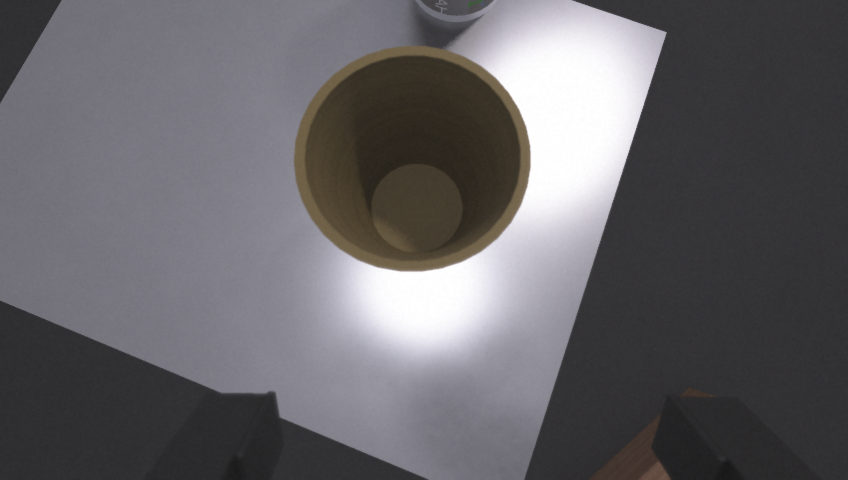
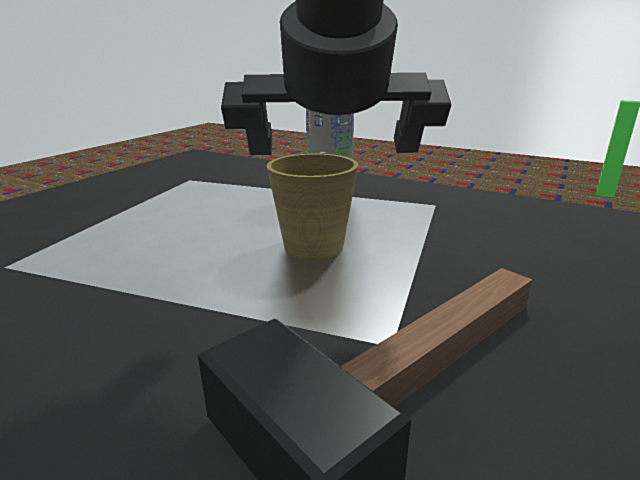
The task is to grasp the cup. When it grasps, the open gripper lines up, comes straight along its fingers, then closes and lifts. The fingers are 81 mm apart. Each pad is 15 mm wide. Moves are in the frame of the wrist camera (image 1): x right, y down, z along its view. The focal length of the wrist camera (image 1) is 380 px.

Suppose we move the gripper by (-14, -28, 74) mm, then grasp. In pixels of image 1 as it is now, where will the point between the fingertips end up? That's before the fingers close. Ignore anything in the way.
(413, 265)

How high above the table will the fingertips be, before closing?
38 mm

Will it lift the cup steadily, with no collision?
No.

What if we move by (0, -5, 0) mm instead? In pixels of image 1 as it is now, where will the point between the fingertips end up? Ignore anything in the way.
(469, 394)

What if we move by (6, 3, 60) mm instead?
(466, 352)

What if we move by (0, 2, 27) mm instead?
(457, 380)
